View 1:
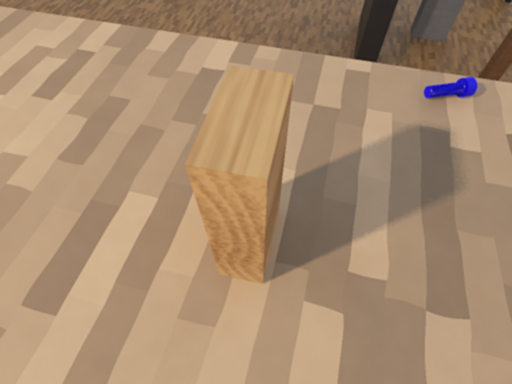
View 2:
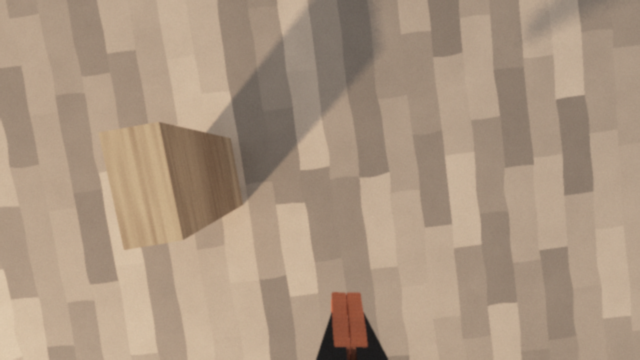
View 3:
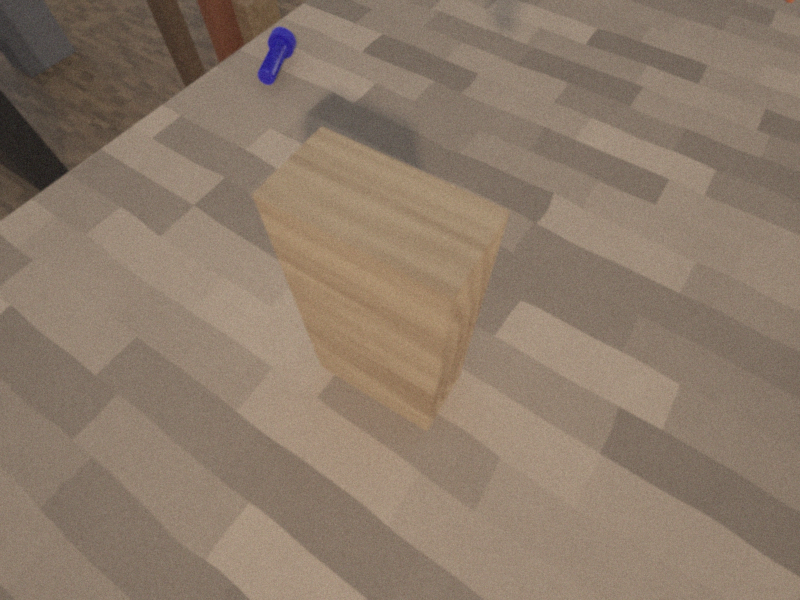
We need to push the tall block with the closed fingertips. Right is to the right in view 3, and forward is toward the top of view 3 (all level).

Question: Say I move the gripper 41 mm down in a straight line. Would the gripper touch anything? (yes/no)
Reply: no
